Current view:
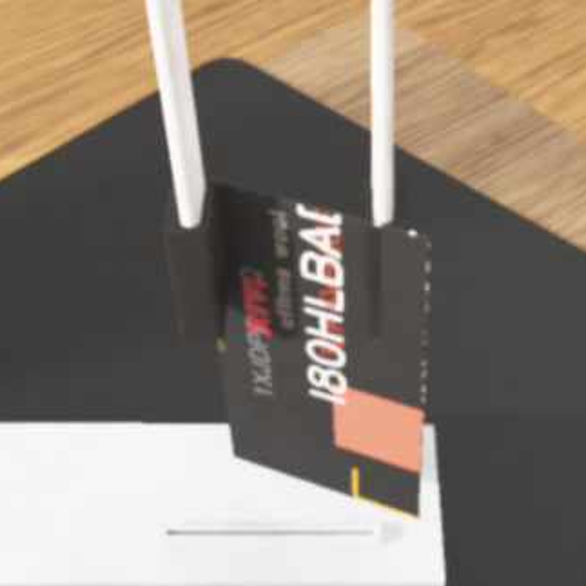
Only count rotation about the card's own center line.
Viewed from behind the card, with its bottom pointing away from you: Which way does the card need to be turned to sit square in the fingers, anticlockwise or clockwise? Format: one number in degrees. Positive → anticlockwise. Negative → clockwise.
26

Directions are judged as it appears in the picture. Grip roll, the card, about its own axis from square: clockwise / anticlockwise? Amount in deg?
26° clockwise

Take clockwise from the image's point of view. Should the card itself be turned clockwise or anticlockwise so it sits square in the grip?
Anticlockwise

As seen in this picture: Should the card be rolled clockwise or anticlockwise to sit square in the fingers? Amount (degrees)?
26° anticlockwise
